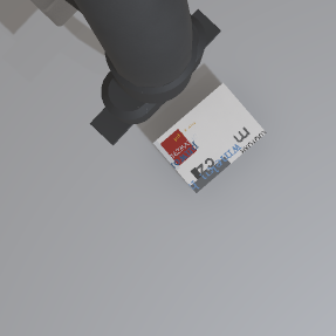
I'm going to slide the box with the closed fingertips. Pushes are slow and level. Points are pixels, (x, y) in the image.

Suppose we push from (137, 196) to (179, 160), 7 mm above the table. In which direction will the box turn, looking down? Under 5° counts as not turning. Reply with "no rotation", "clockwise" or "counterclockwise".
no rotation
